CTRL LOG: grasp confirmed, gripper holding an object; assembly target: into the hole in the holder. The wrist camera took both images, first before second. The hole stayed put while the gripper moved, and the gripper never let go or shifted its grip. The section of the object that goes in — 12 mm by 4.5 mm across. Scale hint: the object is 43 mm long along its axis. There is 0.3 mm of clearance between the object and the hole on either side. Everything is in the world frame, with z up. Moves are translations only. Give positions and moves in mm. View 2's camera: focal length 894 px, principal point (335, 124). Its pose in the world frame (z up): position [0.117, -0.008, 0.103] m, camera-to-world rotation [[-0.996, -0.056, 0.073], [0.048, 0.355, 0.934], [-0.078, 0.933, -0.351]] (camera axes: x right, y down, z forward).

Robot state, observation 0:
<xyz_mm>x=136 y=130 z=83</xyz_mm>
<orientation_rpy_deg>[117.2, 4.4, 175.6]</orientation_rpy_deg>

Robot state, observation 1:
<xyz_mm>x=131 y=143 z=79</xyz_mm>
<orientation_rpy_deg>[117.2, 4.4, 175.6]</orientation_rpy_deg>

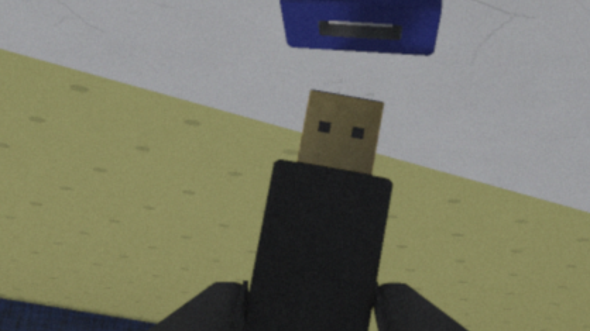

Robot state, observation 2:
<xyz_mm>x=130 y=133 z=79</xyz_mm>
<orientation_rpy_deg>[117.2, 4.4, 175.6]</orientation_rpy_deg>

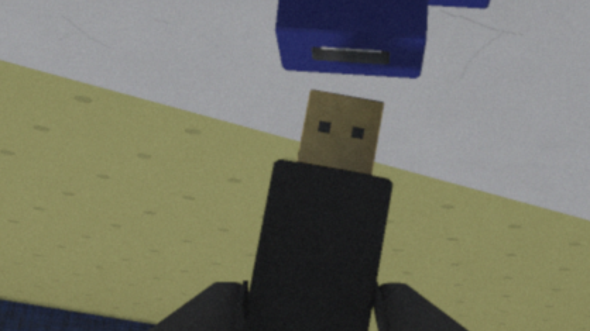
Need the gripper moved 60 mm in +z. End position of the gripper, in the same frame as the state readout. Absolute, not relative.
x=130 y=133 z=139
